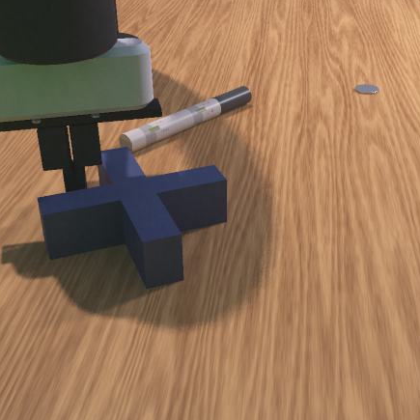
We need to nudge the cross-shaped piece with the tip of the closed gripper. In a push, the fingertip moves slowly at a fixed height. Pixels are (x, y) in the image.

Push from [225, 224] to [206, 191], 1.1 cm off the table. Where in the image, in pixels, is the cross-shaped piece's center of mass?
[136, 210]

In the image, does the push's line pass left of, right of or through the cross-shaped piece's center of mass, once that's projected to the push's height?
Right of it

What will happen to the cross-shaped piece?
It slides, and turns counterclockwise by about 30° (seen from above).
